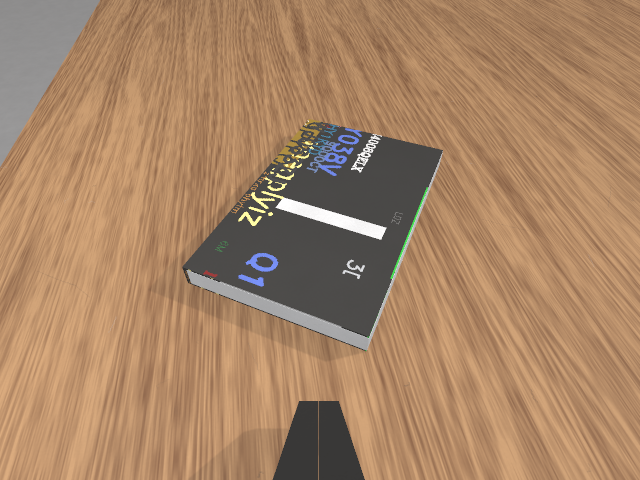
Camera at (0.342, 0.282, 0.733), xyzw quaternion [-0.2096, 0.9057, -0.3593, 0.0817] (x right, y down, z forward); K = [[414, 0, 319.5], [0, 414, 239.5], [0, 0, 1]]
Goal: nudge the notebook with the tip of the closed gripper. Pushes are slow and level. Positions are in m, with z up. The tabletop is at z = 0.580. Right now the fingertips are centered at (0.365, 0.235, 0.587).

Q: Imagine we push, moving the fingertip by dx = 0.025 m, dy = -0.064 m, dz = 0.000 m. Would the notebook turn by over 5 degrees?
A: No.

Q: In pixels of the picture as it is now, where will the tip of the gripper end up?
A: (330, 264)

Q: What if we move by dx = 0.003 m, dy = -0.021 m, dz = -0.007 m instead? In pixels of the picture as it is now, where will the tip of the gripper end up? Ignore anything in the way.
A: (335, 370)
